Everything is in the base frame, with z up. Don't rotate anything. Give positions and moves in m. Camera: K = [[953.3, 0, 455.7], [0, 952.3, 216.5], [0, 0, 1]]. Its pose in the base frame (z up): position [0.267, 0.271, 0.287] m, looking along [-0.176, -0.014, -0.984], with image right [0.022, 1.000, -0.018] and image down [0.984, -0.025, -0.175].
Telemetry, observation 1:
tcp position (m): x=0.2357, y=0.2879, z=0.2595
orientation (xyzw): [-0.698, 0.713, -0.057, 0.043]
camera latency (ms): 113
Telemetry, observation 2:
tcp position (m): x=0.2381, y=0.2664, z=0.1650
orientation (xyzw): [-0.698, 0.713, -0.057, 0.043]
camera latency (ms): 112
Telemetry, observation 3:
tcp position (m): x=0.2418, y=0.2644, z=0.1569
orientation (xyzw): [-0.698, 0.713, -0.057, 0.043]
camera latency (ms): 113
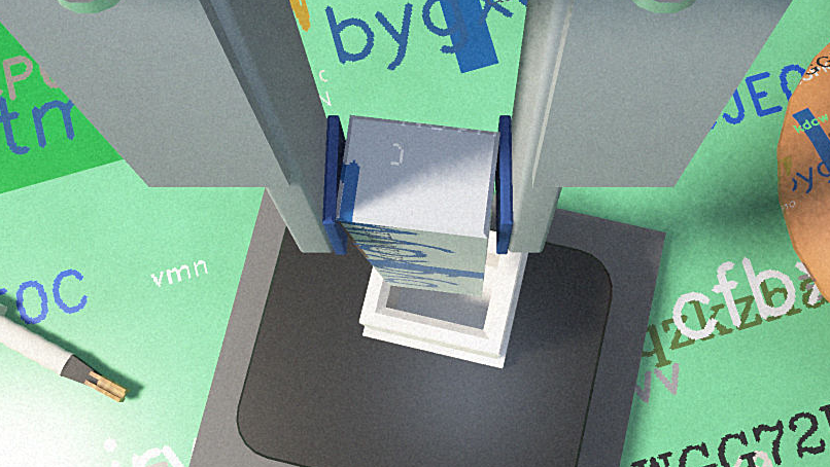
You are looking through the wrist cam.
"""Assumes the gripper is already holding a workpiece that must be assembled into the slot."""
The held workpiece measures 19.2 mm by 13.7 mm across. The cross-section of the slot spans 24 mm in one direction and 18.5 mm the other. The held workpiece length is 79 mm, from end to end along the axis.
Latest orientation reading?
[-0.698, 0.713, -0.057, 0.043]
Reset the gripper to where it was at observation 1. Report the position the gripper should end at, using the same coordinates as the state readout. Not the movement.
x=0.2357, y=0.2879, z=0.2595
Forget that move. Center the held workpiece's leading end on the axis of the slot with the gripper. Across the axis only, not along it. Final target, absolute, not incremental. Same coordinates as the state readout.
x=0.2428, y=0.2641, z=0.1569
